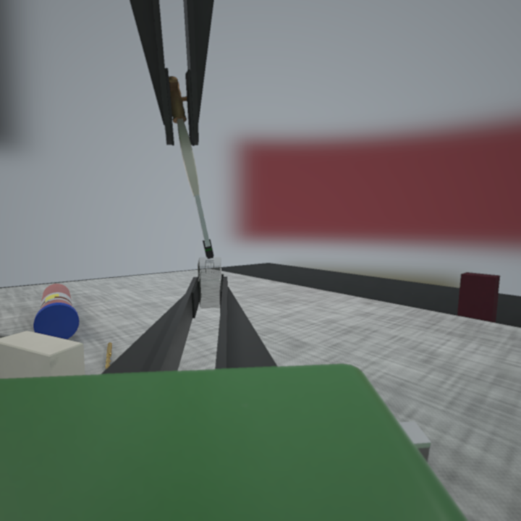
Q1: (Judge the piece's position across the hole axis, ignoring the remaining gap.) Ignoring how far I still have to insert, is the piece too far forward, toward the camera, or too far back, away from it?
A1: It's too far forward.

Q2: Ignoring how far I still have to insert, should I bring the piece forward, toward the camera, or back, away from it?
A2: I should bring it back.

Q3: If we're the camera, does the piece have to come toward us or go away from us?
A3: away from us

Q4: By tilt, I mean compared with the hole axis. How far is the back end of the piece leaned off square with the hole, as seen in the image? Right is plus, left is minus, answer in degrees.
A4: -10°

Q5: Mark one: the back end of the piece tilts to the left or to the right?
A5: left

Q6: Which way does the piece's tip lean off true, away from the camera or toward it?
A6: Toward

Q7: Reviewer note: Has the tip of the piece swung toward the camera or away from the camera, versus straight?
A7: The tip has swung 16° toward the camera.
